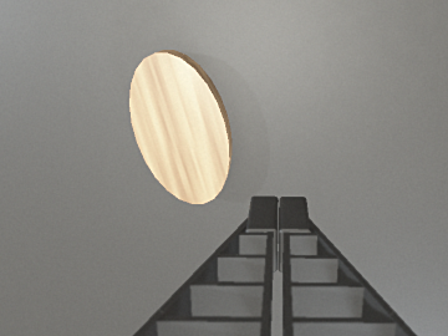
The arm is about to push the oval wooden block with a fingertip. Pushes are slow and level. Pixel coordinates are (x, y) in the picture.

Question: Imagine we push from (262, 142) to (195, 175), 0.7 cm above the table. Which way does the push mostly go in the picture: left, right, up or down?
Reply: left

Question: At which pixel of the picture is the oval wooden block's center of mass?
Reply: (183, 128)

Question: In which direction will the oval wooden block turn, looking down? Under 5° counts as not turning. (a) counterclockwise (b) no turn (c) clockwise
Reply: c
